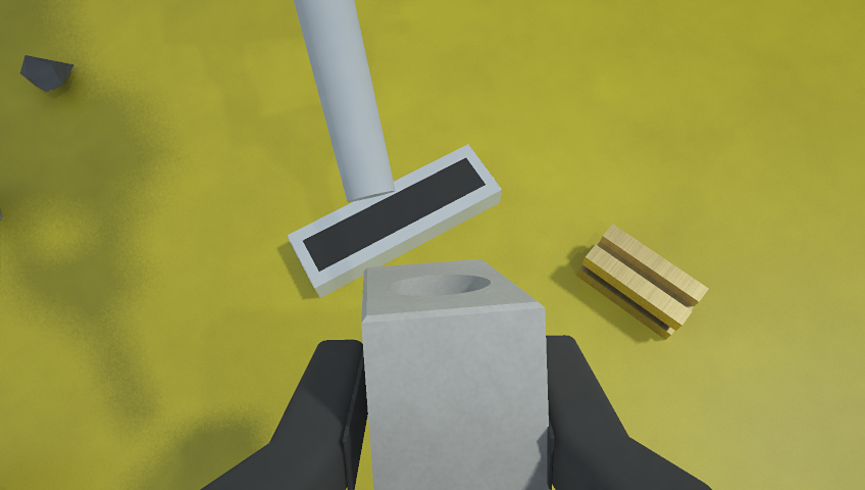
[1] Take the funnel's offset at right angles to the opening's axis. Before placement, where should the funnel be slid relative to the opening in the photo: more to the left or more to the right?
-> It should be slid more to the right.
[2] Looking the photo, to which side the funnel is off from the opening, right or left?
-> Left
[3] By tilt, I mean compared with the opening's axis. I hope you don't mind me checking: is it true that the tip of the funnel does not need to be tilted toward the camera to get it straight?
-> Yes
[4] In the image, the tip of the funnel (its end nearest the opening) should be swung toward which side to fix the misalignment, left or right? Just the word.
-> left
